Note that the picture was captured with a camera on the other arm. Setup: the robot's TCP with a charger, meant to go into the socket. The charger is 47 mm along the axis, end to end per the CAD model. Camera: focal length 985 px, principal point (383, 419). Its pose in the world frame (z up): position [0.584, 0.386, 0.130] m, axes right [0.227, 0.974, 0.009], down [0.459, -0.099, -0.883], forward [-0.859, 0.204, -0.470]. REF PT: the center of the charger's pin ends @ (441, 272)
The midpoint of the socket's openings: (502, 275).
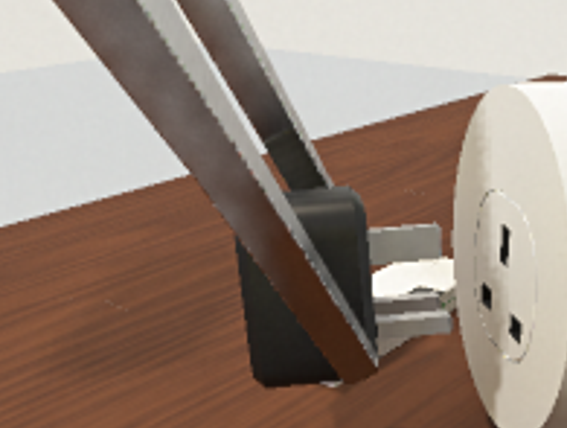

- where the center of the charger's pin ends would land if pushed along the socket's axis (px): (501, 267)
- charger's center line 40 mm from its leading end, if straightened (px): (276, 284)
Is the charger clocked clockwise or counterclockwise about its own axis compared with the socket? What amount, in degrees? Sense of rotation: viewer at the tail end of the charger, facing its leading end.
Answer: counterclockwise, 10°
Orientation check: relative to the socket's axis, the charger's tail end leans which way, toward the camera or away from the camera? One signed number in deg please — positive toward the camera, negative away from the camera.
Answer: -9
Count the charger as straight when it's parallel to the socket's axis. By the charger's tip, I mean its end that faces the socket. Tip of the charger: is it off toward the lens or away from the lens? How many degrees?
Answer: Toward the lens, 9°
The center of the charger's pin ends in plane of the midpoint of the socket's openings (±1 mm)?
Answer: no
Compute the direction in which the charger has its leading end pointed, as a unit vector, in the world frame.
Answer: [0.15, 0.99, 0.08]
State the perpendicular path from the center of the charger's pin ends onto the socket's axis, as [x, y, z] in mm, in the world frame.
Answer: [1.4, 0.0, -1.5]
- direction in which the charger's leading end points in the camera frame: [0.99, -0.10, 0.04]
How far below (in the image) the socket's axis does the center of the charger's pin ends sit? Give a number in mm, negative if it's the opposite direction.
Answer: -1.9
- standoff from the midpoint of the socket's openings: 15.1 mm
